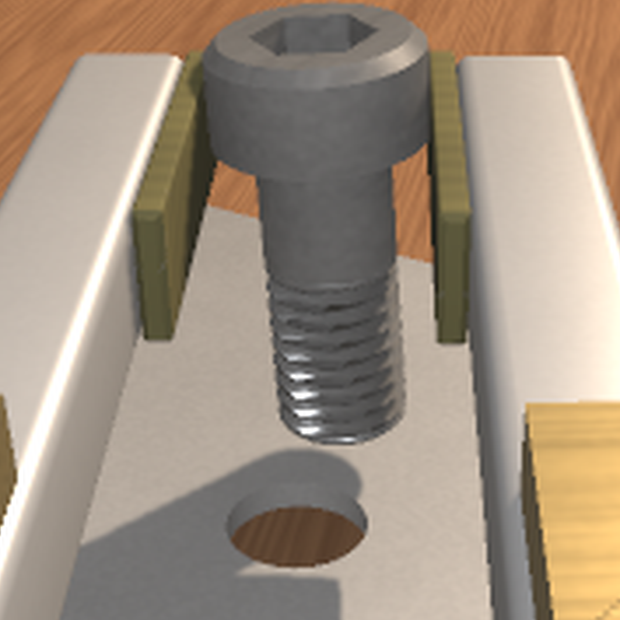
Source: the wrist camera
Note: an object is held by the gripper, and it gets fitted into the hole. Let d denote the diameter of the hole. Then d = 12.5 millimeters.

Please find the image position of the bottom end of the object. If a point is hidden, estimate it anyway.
(343, 411)
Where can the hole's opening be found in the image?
(296, 523)
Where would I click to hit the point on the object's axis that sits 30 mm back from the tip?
(319, 113)
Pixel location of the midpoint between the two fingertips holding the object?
(321, 105)
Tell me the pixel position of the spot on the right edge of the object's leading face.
(405, 406)
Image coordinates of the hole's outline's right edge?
(367, 521)
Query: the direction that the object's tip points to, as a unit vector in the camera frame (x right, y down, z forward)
[0.05, 0.95, 0.30]
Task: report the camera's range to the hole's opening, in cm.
12.7 cm
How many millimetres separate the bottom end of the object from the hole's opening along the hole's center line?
5.5 mm
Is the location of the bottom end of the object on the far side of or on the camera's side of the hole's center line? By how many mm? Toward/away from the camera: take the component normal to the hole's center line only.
Far side, 9.9 mm
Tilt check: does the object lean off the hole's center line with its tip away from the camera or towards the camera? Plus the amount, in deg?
Away, 1 degree
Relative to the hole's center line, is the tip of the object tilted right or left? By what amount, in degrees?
Right, 3 degrees
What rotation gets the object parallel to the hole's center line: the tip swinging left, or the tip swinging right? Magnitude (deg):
Left, 3 degrees
